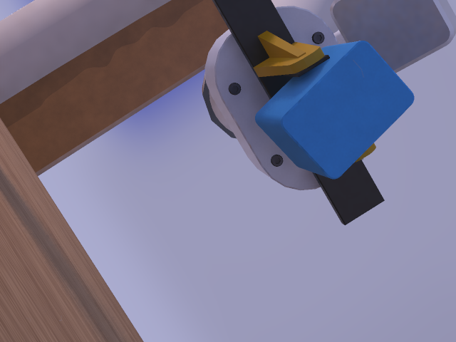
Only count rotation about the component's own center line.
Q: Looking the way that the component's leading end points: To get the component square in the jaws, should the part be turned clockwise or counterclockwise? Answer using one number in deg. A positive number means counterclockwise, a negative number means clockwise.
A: 13

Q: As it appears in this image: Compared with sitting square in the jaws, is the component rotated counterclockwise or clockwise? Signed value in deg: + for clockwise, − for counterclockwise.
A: -13

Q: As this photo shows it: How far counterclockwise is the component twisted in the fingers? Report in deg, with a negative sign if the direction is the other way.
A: 13

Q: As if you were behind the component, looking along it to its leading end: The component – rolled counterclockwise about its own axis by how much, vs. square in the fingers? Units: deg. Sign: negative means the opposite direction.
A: -13
